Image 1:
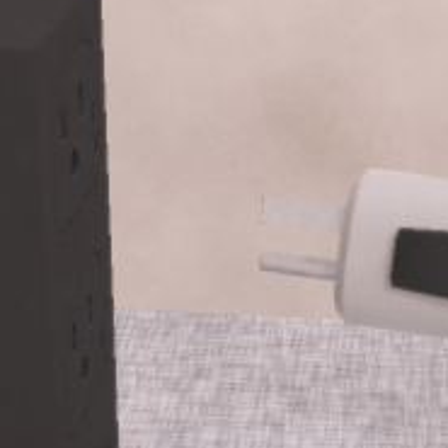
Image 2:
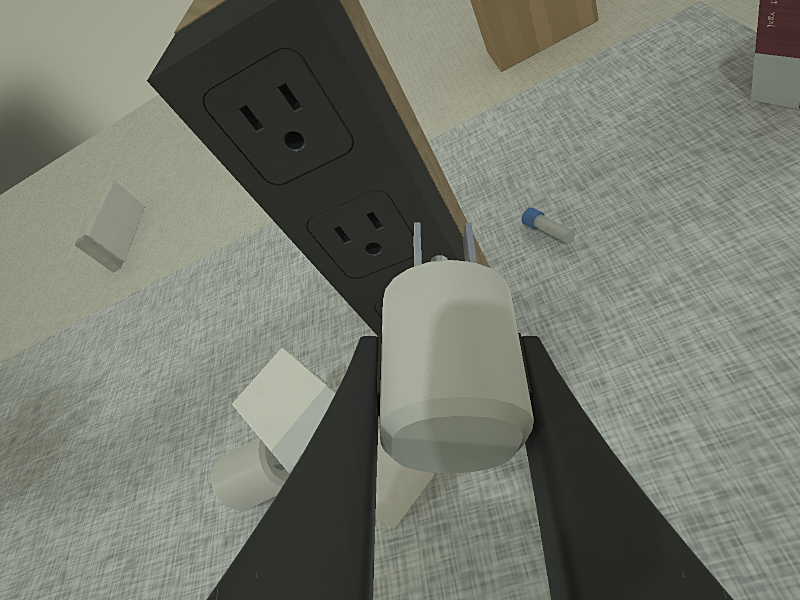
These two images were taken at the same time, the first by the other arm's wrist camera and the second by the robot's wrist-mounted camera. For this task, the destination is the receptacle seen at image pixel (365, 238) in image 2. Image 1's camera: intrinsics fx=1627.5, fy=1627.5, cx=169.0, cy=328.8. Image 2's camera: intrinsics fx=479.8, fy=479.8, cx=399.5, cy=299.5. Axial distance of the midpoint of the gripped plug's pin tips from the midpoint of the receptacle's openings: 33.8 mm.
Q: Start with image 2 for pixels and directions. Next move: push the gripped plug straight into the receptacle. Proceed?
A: No. Swing the gripped plug's rear end 4 degrees to the right and 3 degrees nearer to the camera, pivoting on its tip. Turn it 26 degrees anticlockwise, as seen from its rear end. Shift the gripped plug 22 mm to the left and 25 mm further from the camera. Then guide it straight in.
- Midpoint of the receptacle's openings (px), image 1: [84, 344]
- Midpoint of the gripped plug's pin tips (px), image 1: [264, 233]
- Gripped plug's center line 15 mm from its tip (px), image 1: [330, 242]
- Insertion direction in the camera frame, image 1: [-0.98, -0.09, 0.20]
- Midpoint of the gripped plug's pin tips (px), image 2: [440, 244]
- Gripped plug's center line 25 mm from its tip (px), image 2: [446, 322]
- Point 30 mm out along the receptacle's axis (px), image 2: [367, 303]
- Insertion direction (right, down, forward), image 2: [-0.07, -0.75, 0.65]
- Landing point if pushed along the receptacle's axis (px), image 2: [426, 170]
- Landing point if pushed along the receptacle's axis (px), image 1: [116, 222]
